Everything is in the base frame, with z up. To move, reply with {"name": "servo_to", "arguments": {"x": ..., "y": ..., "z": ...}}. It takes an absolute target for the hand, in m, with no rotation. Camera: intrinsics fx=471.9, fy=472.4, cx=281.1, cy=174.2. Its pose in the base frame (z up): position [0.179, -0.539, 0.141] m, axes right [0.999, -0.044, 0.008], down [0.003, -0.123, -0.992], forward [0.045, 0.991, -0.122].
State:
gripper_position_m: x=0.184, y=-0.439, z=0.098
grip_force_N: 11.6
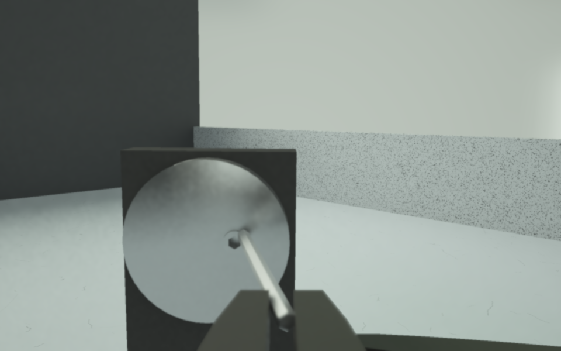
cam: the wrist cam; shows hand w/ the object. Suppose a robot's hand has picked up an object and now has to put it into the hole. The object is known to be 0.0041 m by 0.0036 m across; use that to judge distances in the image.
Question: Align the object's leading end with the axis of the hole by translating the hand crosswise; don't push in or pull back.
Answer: {"name": "servo_to", "arguments": {"x": 0.181, "y": -0.439, "z": 0.095}}
